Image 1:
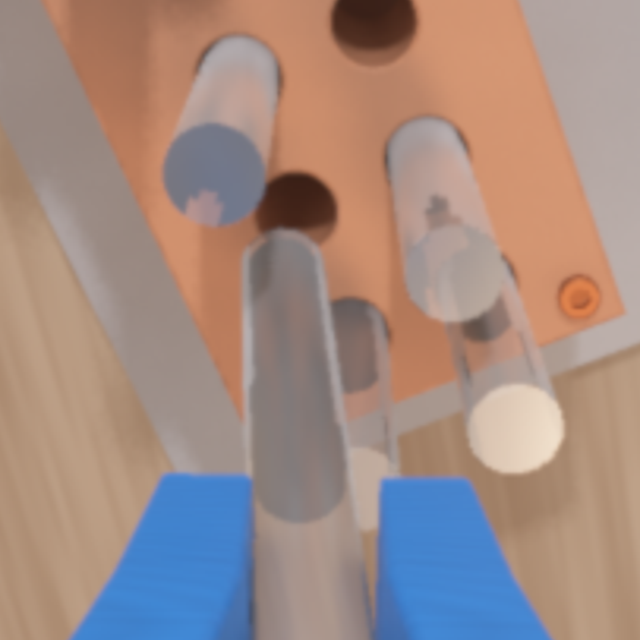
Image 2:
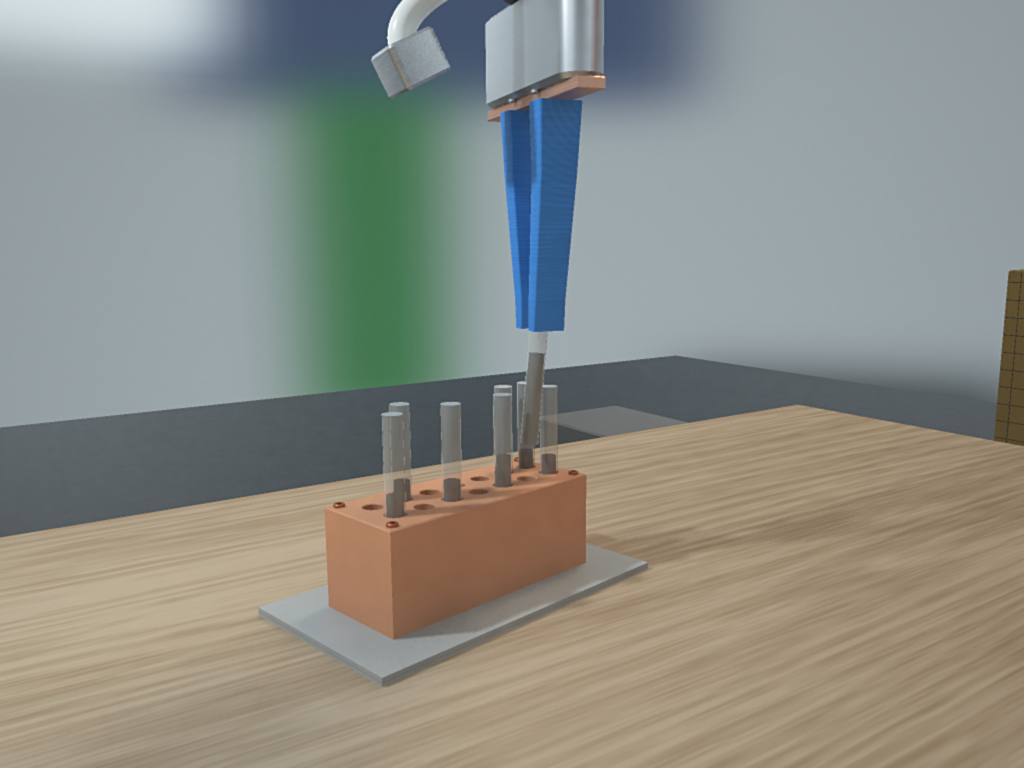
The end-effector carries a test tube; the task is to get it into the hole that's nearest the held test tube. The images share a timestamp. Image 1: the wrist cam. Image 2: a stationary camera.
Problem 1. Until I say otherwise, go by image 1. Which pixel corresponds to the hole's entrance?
(296, 213)

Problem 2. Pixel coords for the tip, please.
(282, 266)

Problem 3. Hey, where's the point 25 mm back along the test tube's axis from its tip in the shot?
(289, 355)

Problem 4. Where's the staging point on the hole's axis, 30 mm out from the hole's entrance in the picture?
(292, 278)

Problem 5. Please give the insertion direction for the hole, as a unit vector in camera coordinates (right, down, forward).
[-0.02, -0.45, 0.89]

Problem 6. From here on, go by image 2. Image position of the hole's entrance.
(526, 478)

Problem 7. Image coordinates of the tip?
(529, 443)

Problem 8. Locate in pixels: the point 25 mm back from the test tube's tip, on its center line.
(532, 401)

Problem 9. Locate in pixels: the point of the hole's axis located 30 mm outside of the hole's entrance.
(526, 428)

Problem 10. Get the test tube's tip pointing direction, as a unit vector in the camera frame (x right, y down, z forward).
[-0.08, 0.99, 0.07]

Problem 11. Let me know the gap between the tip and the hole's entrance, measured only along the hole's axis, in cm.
2.08 cm

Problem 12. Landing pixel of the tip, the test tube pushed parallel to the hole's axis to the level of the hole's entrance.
(529, 478)

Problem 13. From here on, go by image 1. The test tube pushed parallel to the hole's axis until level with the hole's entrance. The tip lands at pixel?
(286, 222)

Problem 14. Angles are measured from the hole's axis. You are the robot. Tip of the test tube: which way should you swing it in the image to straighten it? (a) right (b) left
a

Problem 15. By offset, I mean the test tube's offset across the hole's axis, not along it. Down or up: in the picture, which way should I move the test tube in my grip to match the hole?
up

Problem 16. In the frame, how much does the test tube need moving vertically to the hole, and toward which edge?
1.1 mm, toward the top edge

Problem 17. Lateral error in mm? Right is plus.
-1.4 mm

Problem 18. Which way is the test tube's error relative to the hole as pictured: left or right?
Left

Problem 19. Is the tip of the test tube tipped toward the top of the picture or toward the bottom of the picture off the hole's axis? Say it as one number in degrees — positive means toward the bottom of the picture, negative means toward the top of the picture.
-7

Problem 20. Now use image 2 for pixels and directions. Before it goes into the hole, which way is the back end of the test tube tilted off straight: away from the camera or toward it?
The back end is tilted 6° away from the camera.
